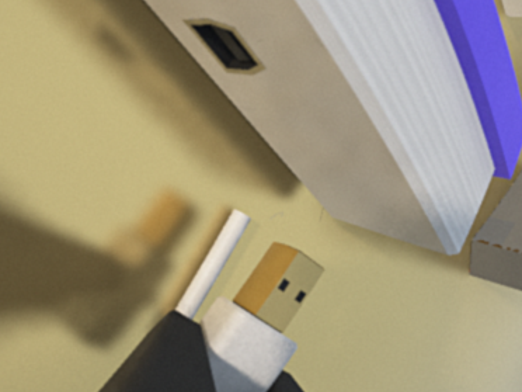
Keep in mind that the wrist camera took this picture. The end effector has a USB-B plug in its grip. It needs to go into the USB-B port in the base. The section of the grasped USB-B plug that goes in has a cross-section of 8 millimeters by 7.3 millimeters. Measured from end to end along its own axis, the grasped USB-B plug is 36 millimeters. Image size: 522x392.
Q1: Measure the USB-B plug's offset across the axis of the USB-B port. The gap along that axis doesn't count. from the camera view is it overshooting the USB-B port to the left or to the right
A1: to the right
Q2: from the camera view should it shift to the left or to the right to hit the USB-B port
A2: to the left
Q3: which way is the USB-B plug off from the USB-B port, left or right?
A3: right
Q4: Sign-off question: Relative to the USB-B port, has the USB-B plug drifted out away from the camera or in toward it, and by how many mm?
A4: Out away from the camera, 23 mm
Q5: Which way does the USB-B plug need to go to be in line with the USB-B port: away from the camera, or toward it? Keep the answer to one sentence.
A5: It needs to go toward the camera.
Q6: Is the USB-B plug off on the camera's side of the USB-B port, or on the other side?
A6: the other side
